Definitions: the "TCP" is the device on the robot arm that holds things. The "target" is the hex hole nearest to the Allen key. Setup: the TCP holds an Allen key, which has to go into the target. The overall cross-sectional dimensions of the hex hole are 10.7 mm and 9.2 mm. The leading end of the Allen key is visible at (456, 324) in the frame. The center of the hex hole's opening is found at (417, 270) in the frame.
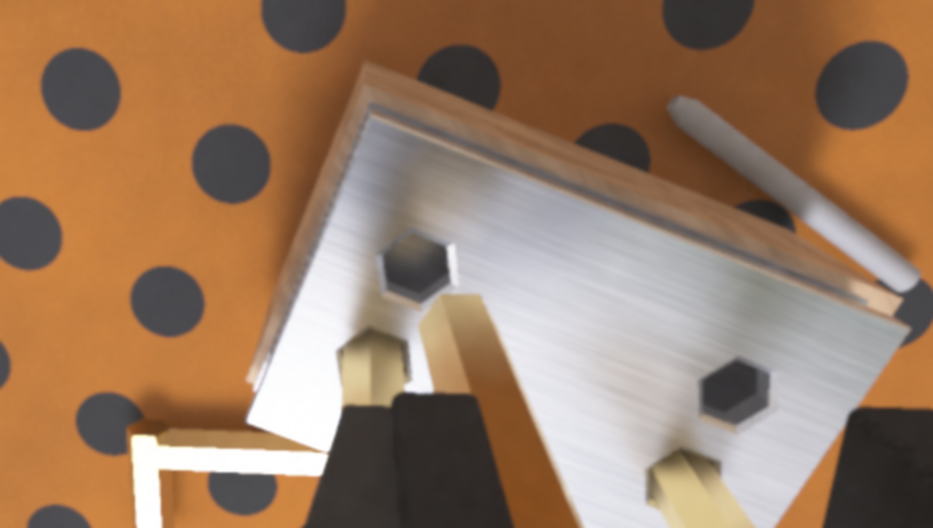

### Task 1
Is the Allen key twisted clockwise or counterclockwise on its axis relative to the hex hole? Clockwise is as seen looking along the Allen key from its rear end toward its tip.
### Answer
Counterclockwise
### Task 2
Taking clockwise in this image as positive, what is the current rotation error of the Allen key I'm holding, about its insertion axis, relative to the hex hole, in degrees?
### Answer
-21°
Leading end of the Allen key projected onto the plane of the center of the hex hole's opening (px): (445, 281)
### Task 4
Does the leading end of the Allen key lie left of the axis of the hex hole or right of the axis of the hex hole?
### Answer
Right
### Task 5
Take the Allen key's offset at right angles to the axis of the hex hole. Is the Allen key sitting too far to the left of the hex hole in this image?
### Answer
No
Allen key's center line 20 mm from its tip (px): (482, 401)
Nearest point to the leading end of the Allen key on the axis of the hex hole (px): (424, 312)
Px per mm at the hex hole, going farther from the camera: 6.8
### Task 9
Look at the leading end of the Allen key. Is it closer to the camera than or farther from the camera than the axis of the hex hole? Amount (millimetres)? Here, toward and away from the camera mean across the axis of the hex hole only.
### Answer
2.4 mm farther
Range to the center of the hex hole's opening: 13.1 cm
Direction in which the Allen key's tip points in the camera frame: [0.04, -0.39, 0.92]
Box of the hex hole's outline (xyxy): [382, 236, 451, 304]
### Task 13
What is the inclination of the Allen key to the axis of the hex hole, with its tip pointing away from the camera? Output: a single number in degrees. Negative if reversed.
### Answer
-3
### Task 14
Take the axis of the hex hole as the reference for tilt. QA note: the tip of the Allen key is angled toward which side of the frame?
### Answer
Left
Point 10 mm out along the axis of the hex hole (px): (421, 293)
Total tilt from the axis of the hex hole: 4 deg
